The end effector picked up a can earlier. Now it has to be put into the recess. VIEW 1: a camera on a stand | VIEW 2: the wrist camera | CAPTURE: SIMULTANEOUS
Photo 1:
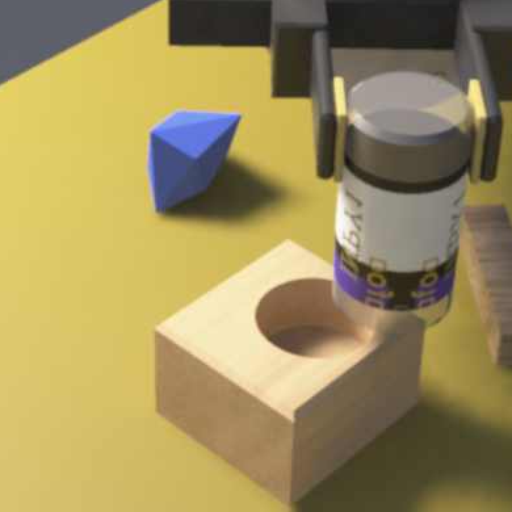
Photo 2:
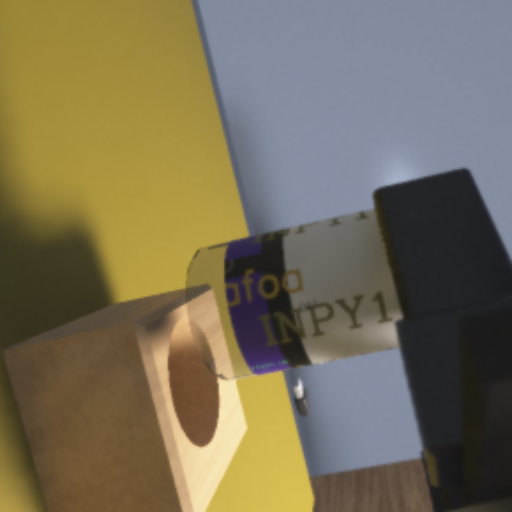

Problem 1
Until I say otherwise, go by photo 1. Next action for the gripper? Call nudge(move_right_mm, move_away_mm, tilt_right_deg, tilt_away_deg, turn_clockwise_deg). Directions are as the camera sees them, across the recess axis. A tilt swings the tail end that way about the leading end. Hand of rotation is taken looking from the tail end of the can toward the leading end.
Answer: nudge(-21.3, 3.2, 0, 0, 0)
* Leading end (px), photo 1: (391, 298)
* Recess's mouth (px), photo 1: (315, 316)
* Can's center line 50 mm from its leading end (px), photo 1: (405, 155)
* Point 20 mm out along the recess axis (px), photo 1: (318, 263)
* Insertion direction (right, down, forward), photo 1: [-0.02, 0.83, 0.56]
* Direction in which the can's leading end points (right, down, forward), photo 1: [-0.02, 0.83, 0.56]
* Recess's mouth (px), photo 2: (196, 380)
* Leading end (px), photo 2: (210, 314)
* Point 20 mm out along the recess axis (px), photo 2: (265, 367)
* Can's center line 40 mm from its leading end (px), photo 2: (365, 282)
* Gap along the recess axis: 12 mm
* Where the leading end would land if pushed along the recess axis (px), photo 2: (165, 324)
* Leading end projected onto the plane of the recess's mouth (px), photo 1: (388, 330)

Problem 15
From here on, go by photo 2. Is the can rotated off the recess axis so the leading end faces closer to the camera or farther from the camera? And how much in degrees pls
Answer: 0°
